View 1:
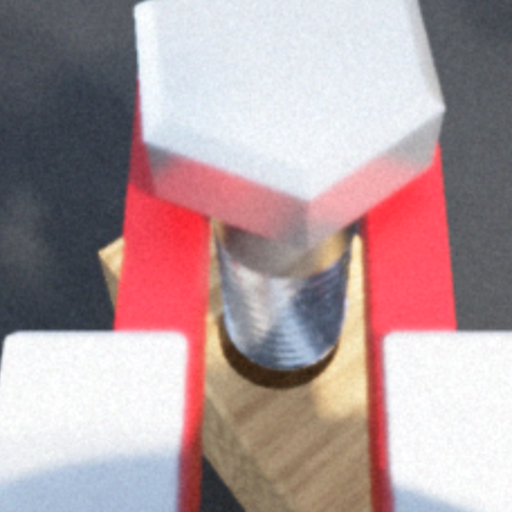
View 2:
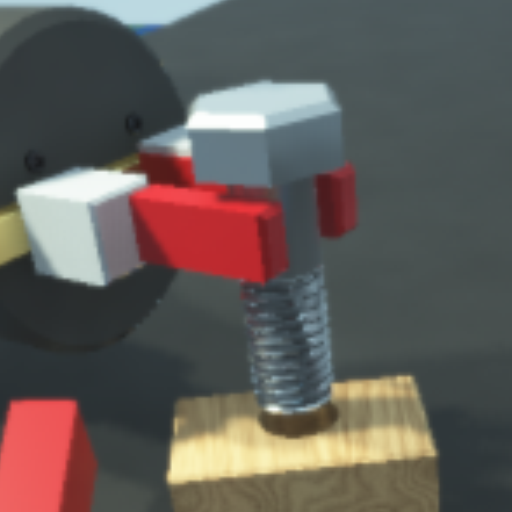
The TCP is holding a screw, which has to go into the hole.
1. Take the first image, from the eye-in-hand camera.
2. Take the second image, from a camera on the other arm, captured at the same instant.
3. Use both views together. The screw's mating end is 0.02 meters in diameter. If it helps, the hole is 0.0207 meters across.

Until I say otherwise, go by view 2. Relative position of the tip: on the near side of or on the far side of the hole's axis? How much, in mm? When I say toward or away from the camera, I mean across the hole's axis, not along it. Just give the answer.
near side, 0.6 mm

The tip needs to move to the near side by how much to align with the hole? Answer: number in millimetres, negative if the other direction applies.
-0.6

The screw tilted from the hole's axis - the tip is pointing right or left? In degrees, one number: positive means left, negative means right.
0

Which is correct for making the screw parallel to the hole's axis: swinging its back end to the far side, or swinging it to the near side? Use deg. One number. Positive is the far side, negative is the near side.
-1

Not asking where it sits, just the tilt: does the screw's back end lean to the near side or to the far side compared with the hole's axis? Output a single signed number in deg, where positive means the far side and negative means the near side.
1
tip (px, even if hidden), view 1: [285, 315]
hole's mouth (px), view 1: [279, 330]
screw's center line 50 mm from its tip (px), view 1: [285, 149]
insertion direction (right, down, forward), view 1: [-0.02, 0.54, 0.84]
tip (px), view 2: [294, 396]
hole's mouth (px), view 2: [298, 416]
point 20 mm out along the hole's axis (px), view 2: [291, 344]
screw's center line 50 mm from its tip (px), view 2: [272, 196]
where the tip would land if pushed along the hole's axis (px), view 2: [296, 417]
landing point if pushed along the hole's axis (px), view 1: [284, 330]
